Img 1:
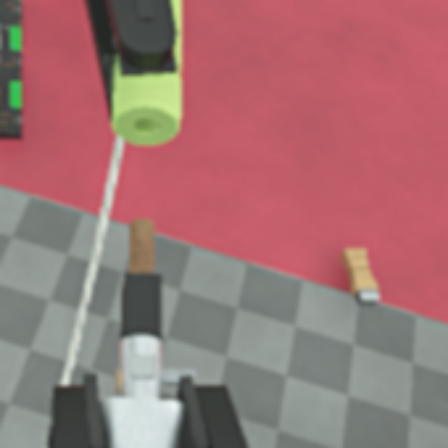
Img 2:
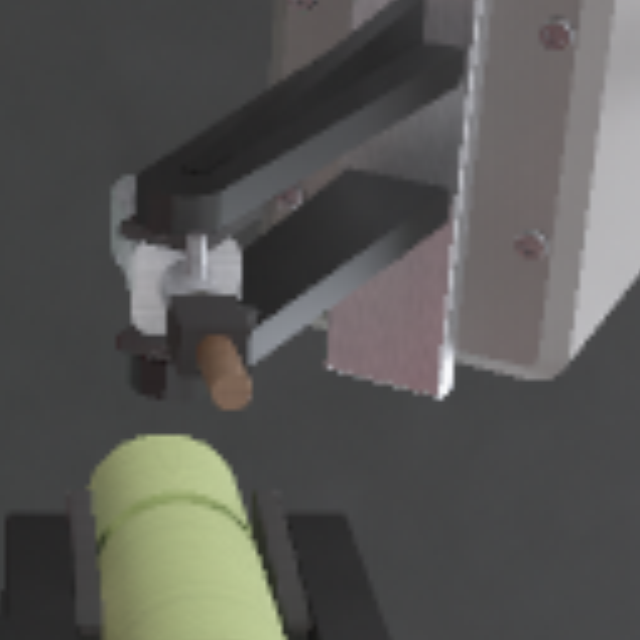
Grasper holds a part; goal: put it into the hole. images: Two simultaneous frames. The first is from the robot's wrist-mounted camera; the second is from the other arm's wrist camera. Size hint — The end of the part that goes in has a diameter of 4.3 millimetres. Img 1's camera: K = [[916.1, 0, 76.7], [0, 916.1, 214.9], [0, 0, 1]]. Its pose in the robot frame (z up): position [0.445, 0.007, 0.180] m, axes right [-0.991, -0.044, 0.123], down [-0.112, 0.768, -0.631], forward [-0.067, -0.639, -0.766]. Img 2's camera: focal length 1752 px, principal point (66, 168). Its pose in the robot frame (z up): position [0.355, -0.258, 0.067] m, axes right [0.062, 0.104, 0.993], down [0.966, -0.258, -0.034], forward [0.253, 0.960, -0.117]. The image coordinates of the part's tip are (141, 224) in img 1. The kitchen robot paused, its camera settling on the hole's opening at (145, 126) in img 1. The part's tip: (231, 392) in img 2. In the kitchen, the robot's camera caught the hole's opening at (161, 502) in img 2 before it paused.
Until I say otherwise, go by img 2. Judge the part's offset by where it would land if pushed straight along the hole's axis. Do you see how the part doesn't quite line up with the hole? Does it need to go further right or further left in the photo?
It needs to go further left.

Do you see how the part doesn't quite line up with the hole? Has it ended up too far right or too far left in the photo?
It's ended up too far right.

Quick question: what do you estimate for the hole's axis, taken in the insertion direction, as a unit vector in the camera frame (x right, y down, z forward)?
[0.04, 0.25, -0.97]

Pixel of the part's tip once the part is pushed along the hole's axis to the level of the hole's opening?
(274, 513)

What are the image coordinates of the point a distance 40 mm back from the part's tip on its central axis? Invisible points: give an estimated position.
(178, 266)

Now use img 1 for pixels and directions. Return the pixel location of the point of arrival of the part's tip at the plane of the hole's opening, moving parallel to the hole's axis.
(145, 94)

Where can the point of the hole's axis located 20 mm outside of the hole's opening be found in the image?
(143, 214)

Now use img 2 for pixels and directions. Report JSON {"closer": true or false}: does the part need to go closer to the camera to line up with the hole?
{"closer": true}

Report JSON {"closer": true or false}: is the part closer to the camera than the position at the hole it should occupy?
{"closer": false}

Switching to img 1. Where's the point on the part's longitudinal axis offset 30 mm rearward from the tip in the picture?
(140, 395)

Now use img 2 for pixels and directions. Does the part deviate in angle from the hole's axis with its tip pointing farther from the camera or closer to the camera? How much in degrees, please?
Farther, 2 degrees

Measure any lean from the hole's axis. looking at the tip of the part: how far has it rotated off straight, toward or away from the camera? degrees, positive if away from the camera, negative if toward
+2°

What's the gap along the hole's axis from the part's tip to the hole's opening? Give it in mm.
28.0 mm
